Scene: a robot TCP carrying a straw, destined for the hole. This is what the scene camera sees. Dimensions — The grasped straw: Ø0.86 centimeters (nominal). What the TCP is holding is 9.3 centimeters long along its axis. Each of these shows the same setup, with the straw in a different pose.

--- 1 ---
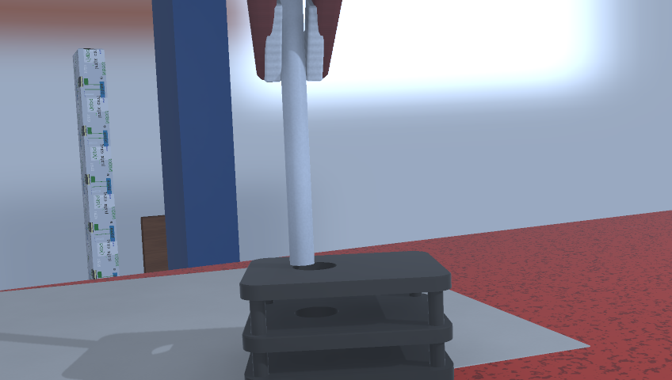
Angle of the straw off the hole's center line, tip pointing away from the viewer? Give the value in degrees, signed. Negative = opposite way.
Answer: 0
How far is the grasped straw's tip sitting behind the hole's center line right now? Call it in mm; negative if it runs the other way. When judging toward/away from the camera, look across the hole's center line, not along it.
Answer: 0.5
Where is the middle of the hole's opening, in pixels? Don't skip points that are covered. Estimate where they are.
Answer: [314, 266]
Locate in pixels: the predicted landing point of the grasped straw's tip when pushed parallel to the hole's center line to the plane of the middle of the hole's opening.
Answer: [302, 266]
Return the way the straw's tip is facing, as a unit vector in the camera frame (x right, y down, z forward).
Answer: [0.04, 1.00, 0.08]

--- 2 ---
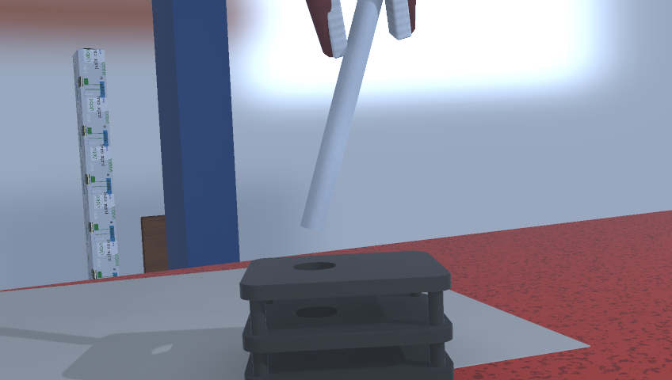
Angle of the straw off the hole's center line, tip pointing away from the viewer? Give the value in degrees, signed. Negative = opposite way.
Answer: 0
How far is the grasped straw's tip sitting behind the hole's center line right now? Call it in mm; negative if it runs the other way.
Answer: 2.0
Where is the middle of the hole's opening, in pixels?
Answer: [314, 266]
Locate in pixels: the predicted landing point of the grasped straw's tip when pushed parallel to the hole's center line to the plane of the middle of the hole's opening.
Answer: [313, 265]
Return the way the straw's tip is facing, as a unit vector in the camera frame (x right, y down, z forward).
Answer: [-0.25, 0.97, 0.06]

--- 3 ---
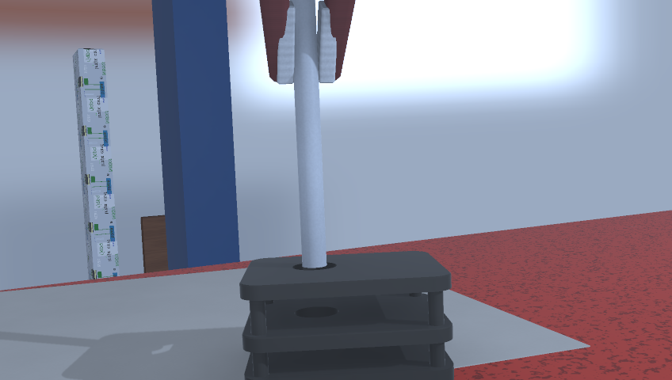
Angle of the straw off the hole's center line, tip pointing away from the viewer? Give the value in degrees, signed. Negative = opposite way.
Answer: 0
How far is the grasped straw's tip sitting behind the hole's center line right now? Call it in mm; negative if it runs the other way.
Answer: 0.0
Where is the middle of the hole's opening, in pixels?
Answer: [314, 266]
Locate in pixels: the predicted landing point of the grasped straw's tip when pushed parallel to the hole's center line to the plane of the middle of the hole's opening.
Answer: [314, 266]
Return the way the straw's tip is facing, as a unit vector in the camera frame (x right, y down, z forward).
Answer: [0.04, 1.00, 0.08]

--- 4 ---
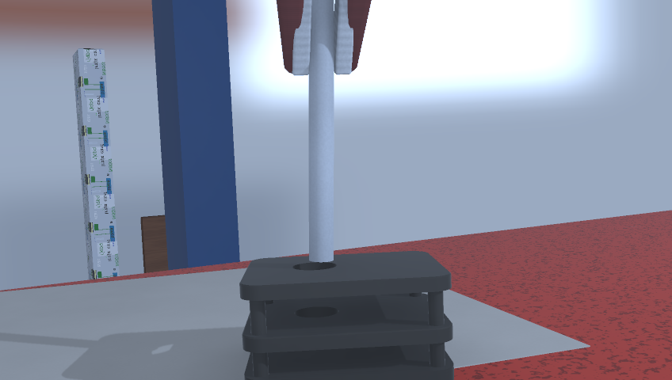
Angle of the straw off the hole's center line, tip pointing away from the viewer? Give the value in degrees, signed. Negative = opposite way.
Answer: 2
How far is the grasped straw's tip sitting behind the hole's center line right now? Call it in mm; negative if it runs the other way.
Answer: -2.2
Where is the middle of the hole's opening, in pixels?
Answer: [314, 266]
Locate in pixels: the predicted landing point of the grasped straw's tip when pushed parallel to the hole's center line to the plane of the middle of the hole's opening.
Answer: [321, 266]
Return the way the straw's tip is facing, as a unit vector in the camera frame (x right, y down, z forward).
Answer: [0.00, 0.99, 0.10]

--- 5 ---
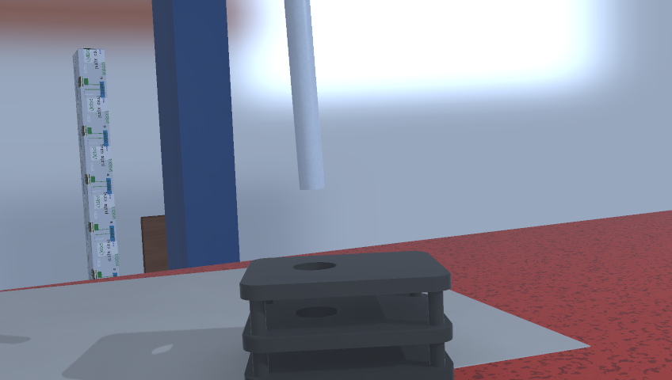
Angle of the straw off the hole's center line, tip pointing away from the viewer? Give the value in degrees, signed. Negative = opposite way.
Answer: 2
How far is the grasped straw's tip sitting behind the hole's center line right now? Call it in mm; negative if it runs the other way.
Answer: -4.0
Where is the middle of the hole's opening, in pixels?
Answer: [314, 266]
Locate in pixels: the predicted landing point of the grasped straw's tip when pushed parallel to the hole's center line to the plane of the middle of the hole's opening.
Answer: [315, 268]
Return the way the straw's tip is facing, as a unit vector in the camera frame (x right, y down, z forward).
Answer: [0.08, 0.99, 0.11]

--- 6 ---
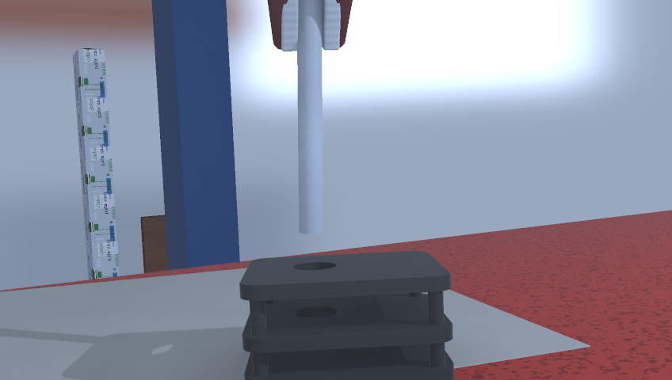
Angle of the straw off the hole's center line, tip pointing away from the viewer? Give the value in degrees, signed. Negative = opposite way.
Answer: 2
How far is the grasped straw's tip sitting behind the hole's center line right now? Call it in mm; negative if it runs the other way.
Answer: 4.6
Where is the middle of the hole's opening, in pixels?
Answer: [314, 266]
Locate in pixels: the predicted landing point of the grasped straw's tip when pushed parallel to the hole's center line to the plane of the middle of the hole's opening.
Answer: [312, 263]
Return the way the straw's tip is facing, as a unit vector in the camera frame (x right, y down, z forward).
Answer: [0.00, 0.99, 0.11]

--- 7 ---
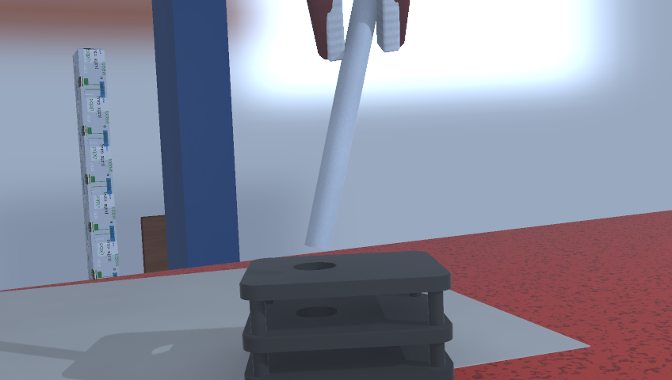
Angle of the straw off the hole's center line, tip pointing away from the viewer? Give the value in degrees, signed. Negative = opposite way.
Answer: -4
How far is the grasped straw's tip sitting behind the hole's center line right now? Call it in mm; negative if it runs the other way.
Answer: -16.4
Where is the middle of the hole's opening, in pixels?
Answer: [314, 266]
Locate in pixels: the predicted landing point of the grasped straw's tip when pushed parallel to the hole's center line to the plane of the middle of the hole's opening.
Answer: [318, 274]
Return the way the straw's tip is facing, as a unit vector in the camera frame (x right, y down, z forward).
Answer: [-0.20, 0.98, 0.00]

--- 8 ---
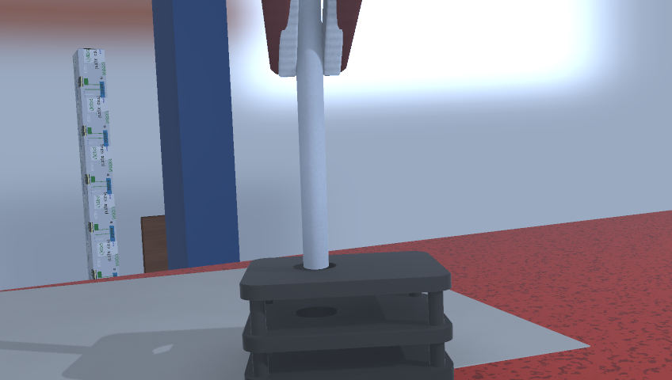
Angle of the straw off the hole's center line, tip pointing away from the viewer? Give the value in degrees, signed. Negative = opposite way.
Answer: 7
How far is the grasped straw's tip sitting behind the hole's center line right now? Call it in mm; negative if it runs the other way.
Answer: -7.6
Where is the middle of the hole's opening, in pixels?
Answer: [314, 266]
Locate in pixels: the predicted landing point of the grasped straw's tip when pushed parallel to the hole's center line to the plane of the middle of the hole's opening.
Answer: [316, 269]
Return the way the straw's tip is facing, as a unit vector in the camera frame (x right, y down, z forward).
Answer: [0.03, 0.98, 0.20]
